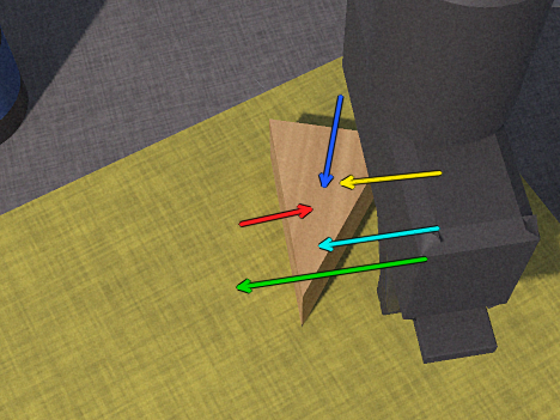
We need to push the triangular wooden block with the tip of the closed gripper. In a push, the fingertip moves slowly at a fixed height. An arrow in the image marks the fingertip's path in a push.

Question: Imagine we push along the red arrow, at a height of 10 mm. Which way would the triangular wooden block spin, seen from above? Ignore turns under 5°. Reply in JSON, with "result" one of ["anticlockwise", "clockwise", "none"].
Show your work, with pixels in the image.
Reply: The push goes from (241, 224) to (309, 209).
In the image, it goes mostly right.
The center of mass is at (321, 199). Projected to the push's height, it's at (320, 206).
The push's line passes through the center of mass.
Pushing right, through the center of mass, slides it with almost no turn.
Answer: {"result": "none"}
